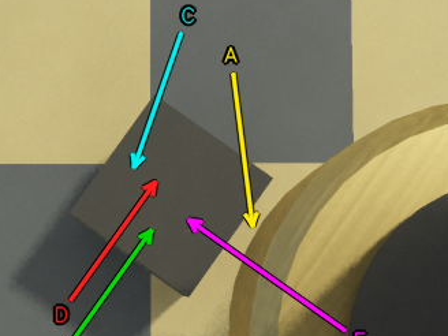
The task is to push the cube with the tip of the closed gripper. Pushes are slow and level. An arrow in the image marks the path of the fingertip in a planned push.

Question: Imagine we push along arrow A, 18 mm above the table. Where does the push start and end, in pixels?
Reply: From (233, 74) to (252, 225)

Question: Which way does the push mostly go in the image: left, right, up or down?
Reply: down

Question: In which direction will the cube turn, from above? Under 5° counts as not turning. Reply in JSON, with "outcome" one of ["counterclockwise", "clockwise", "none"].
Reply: {"outcome": "clockwise"}
